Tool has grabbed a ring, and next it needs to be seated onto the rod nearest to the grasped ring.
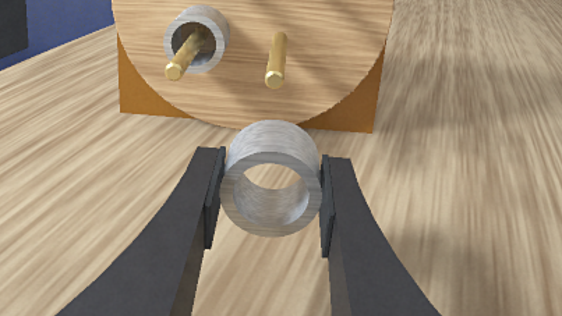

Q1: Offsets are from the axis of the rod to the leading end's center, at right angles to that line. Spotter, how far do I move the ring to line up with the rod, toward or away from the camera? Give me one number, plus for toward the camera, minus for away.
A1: +9.7 mm

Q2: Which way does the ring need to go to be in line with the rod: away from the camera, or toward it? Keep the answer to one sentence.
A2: It needs to go toward the camera.

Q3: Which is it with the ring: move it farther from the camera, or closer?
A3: Move it closer to the camera, 9.7 mm.

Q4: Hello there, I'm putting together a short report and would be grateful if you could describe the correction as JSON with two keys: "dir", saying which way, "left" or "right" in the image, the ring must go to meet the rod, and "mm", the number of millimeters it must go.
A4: {"dir": "left", "mm": 2.5}
